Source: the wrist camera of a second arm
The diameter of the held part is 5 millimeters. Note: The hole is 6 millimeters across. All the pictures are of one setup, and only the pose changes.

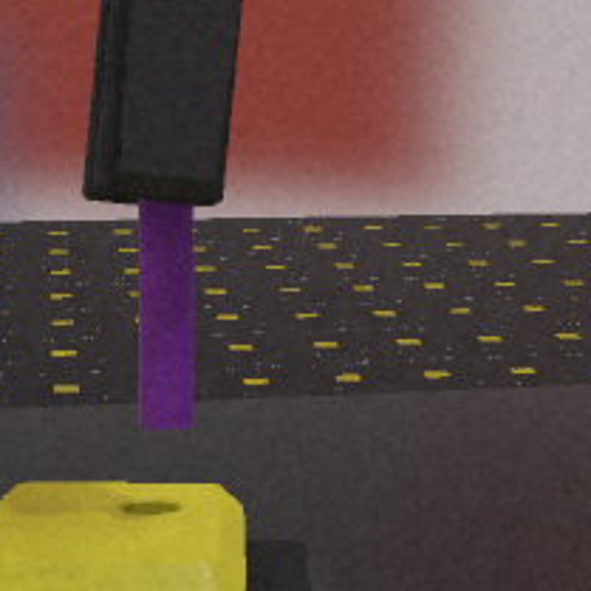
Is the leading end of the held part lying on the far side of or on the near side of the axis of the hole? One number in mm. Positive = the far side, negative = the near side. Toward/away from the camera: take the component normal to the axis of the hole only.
-7.0
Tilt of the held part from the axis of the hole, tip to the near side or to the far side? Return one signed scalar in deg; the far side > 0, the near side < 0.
-1
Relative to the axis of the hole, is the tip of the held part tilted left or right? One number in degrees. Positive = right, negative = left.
0
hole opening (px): (151, 505)

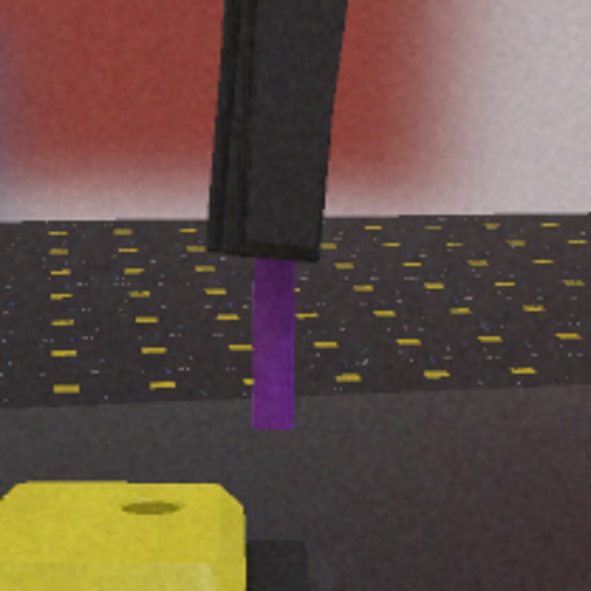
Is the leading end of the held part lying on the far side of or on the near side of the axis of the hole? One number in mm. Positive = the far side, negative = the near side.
+23.1
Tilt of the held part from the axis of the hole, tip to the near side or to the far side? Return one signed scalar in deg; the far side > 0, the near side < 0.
-8
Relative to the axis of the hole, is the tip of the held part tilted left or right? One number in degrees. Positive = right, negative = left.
-1
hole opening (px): (151, 505)

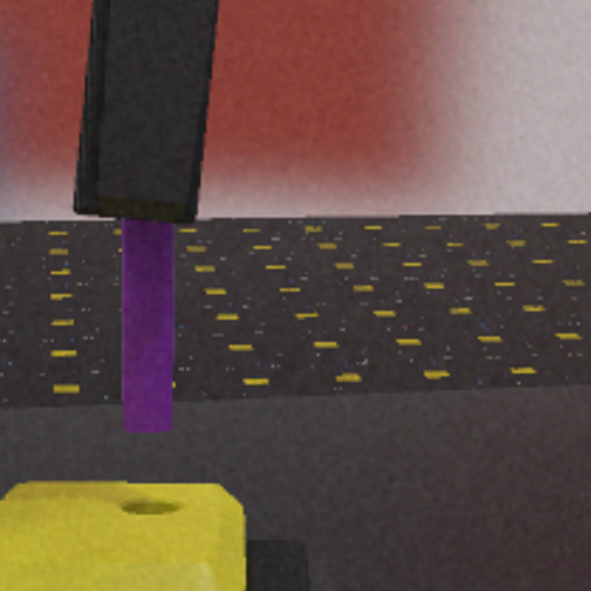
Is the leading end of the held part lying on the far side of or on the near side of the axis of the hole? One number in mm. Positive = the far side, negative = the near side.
0.0
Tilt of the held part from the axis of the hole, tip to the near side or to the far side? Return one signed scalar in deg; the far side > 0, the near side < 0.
0
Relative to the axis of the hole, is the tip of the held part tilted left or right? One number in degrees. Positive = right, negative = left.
0
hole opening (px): (151, 505)

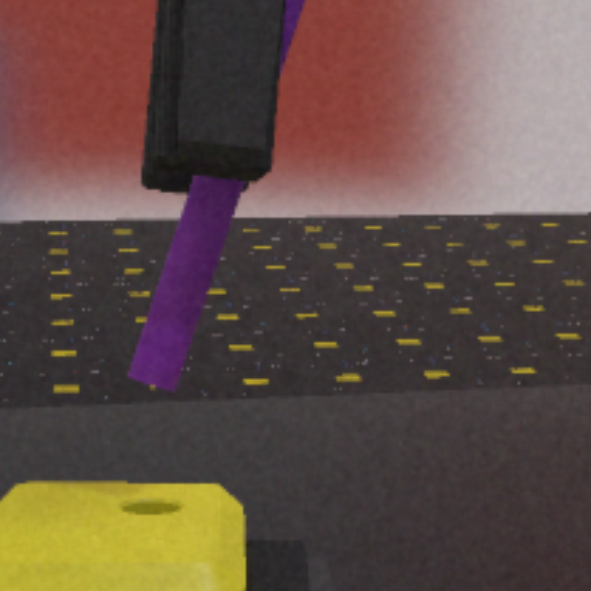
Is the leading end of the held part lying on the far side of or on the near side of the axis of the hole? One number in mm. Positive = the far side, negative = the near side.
+1.3
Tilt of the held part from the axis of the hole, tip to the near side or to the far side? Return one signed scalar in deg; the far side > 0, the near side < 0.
-4
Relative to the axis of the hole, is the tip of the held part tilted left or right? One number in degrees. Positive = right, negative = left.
-18
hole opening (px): (151, 505)

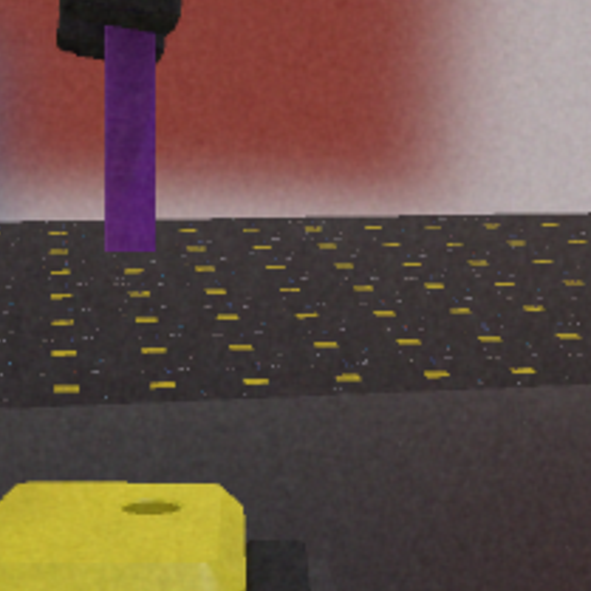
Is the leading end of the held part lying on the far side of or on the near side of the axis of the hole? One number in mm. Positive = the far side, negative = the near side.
+0.9
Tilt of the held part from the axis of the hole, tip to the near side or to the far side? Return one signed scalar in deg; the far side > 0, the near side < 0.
0
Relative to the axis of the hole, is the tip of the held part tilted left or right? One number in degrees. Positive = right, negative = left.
0
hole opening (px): (151, 505)

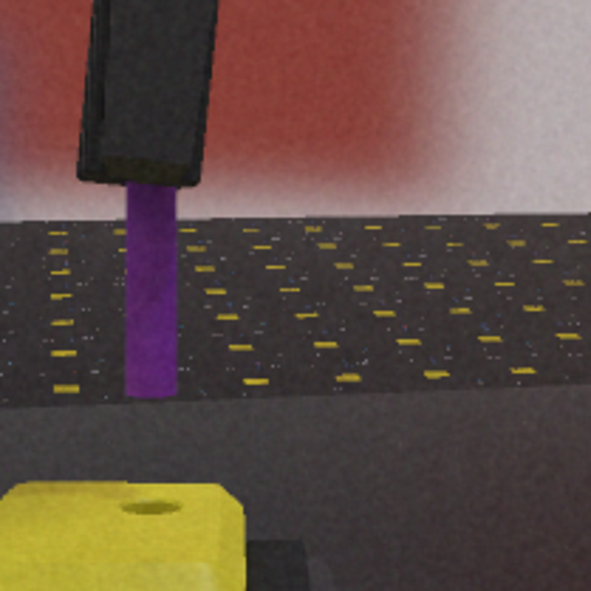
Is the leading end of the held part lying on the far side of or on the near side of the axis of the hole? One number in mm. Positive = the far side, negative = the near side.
0.0
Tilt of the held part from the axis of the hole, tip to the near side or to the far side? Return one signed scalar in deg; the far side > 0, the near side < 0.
0
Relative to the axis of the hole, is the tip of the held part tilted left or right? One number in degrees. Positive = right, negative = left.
0
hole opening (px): (151, 505)

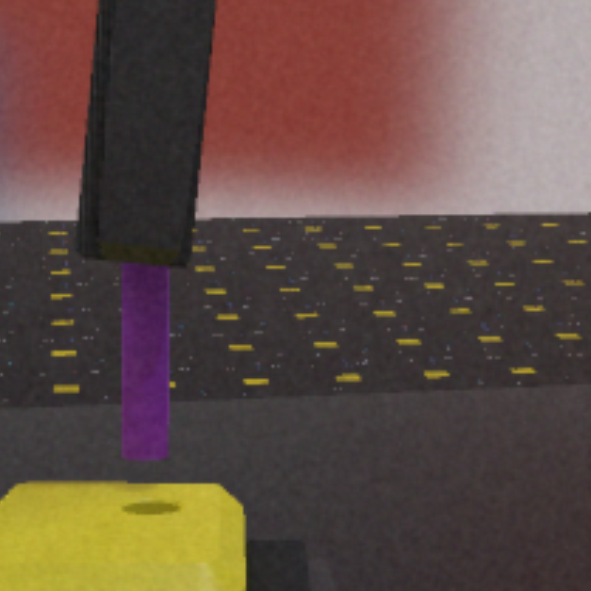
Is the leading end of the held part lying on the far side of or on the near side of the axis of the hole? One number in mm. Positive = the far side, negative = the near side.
+7.5
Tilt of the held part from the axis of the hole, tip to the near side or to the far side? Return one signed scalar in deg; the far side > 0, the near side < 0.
0
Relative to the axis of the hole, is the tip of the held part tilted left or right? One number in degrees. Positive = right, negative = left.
0
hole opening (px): (151, 505)

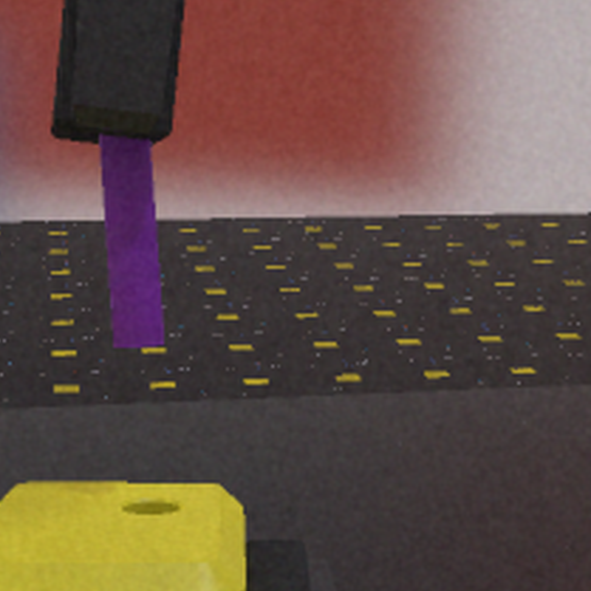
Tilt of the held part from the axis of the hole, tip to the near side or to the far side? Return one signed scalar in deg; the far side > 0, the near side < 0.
-3
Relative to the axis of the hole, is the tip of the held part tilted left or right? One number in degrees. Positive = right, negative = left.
+4
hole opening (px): (151, 505)
